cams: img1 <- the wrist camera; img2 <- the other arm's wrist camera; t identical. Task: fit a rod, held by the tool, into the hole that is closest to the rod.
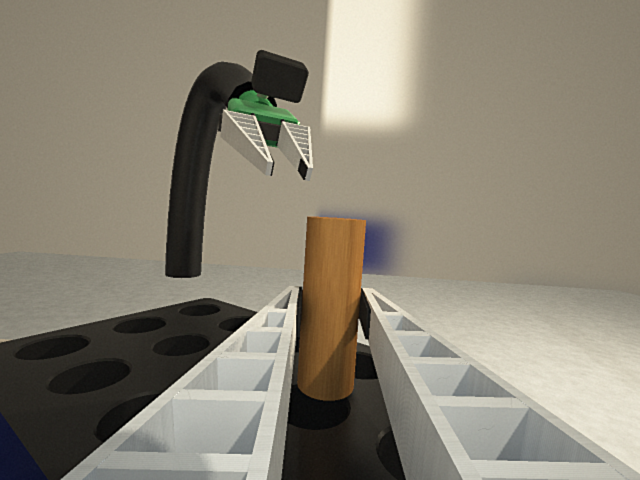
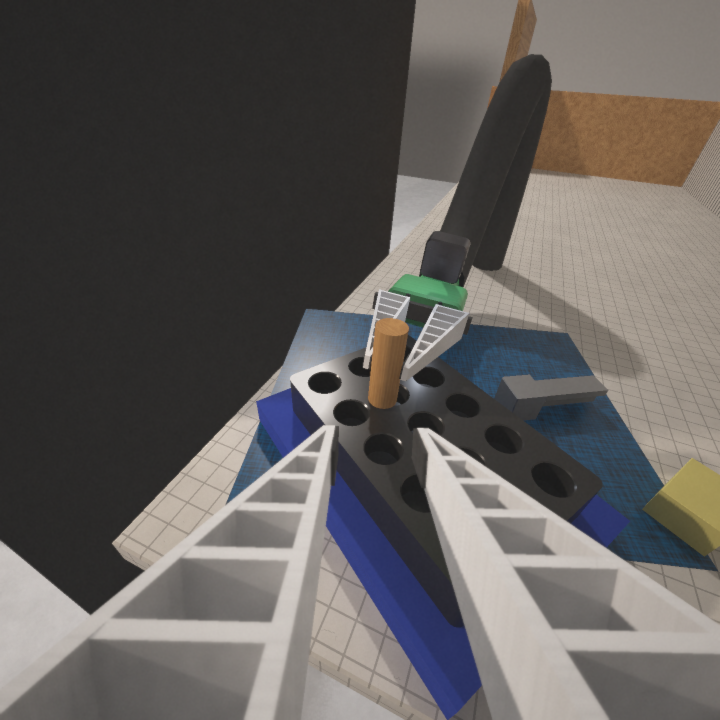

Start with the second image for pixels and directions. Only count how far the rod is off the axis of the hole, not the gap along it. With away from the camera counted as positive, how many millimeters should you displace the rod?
10 mm
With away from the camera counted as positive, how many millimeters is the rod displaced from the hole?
-10 mm
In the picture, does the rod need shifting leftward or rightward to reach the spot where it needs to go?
It needs shifting rightward.
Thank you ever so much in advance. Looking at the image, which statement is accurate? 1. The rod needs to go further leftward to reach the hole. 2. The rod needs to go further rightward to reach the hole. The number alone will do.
2
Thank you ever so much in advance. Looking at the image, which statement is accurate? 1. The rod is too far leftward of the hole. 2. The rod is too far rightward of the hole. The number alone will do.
1
